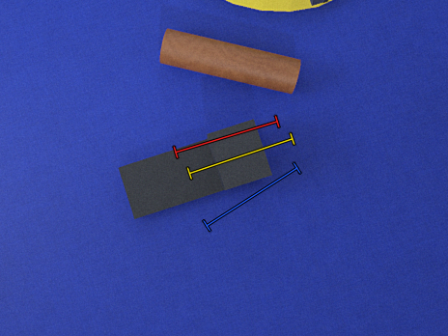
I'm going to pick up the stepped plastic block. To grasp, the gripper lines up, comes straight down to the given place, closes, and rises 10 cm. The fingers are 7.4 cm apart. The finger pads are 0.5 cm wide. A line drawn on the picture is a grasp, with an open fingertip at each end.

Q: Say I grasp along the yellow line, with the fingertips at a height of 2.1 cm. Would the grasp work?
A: Yes.
